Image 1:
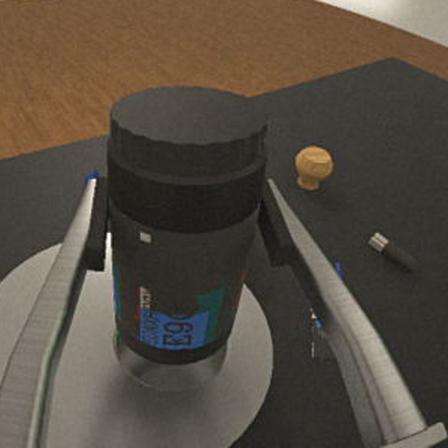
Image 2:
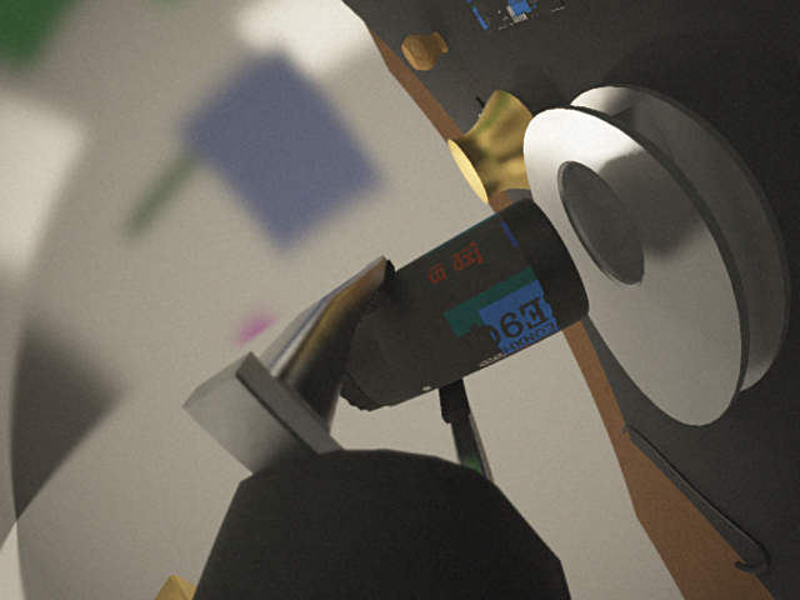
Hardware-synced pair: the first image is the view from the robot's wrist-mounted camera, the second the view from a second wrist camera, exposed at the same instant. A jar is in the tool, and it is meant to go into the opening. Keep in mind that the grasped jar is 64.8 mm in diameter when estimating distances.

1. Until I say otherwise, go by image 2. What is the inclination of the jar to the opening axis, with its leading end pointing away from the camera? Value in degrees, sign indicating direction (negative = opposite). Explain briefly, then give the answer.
If it were straight, the jar would be seen about 75° from end-on
It's seen about 82° from end-on
Its back end leans 82 - 75 = 7° away from the camera, so its leading end points toward the camera
=> -7

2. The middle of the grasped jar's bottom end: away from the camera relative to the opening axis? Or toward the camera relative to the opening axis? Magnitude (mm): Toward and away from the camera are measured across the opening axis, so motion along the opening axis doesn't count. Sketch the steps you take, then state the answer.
Image 2: leading end at x=559, y=255, opening at x=597, y=226
Image 1: leading end at x=174, y=319, opening at x=172, y=338
Let g be the gap along the axis, d the offset away from image 2's camera, and s the offset downward in image 2
s ≈ 2.1 mm
In image 2 it looks 23.8 mm out along the axis: 0.92 g + 0.4 d = 23.8
In image 1 it looks -1.2 mm across the axis (right is positive): -0.62 d - 0.78 s = -1.2
Solving: g = 26.2 mm, d = -0.7 mm
=> toward, 0.7 mm
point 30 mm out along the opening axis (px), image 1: x=177, y=313
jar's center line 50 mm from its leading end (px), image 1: x=180, y=255
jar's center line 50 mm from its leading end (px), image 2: x=470, y=302
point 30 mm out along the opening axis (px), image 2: x=550, y=255
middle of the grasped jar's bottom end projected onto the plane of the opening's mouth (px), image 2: x=600, y=230
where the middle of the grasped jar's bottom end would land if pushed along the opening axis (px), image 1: x=170, y=340
